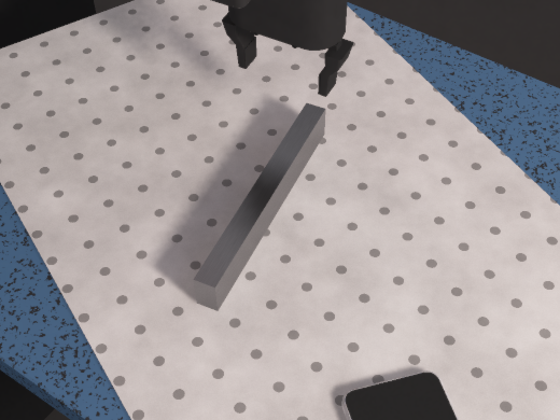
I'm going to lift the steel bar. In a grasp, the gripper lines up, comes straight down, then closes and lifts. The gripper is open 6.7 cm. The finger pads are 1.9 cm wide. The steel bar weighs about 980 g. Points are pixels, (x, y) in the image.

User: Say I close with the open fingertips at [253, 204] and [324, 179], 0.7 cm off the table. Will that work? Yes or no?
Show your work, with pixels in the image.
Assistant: Way in: a finger hits the steel bar at [256, 193].
Answer: No
